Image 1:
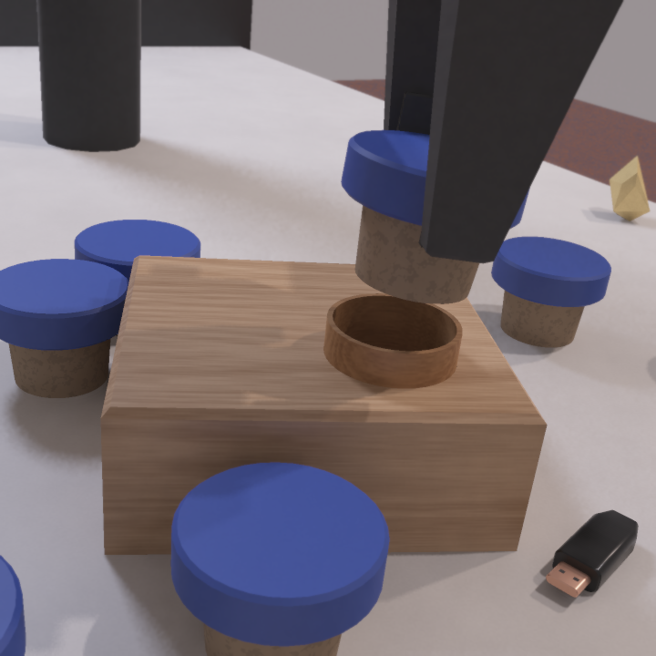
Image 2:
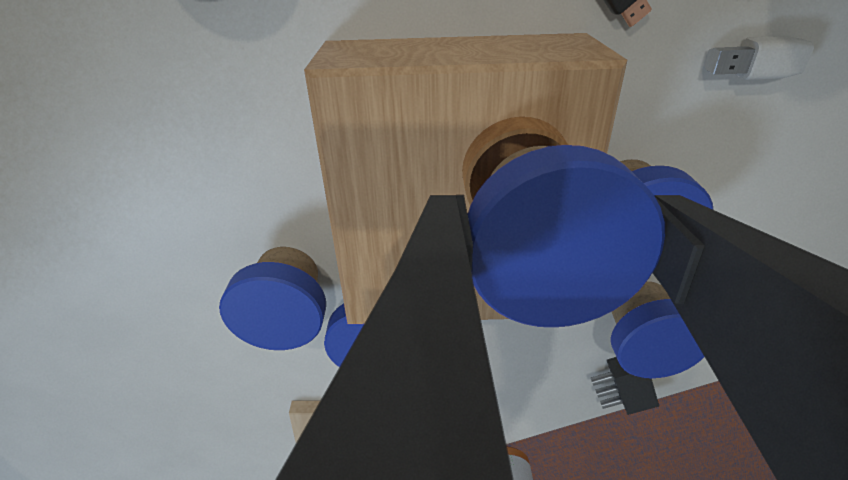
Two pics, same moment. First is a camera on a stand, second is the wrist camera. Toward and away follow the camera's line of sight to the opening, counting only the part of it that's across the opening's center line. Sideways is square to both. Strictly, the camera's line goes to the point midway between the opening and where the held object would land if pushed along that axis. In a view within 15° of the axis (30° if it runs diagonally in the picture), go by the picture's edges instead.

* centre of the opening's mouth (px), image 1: [394, 321]
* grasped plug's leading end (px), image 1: [412, 279]
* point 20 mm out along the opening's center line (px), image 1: [405, 246]
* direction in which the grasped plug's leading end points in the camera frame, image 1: [-0.17, 0.90, 0.41]
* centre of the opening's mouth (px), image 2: [521, 182]
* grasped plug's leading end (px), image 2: [535, 195]
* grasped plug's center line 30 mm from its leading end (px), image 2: [564, 252]
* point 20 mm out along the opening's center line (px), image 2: [535, 218]
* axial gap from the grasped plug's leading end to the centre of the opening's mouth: 12.1 mm
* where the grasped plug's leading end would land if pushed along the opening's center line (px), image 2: [526, 175]
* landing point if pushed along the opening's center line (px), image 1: [405, 324]

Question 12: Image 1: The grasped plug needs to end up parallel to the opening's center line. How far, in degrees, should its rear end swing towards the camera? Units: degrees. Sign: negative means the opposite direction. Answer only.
+2.2

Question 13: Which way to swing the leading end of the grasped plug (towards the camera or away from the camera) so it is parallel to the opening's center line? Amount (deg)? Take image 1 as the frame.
away, 2.2 deg

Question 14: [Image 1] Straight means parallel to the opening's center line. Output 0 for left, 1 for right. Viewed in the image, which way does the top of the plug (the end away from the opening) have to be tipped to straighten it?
0

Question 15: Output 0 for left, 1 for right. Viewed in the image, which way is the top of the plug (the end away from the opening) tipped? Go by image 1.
1

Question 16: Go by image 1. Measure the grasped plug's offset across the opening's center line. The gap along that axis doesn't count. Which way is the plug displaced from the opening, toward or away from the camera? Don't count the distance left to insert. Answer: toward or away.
toward

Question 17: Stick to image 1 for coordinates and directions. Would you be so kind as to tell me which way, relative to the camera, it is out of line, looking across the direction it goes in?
Toward the camera

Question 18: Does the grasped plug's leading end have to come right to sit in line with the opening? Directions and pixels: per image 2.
no

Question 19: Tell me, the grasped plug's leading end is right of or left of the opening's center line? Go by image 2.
right
